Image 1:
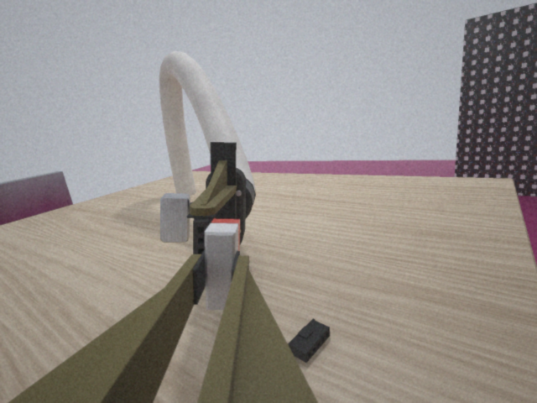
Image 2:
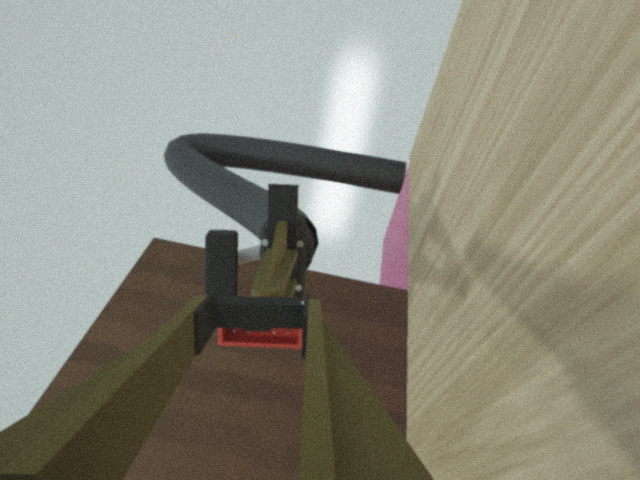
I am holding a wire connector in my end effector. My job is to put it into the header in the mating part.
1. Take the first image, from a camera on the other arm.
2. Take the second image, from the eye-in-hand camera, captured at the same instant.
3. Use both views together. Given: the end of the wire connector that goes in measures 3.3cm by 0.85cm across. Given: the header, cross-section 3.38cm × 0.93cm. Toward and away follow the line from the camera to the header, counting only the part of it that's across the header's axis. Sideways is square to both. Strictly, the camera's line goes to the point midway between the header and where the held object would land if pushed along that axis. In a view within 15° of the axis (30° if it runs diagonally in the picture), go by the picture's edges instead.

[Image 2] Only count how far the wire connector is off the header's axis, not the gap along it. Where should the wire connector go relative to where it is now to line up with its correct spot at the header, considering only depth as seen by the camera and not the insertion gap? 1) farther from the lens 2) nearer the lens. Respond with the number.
1

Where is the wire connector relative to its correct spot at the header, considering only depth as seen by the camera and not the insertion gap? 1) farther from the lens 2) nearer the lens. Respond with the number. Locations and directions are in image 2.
2

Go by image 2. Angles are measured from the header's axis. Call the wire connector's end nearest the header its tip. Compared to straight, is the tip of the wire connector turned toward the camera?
No
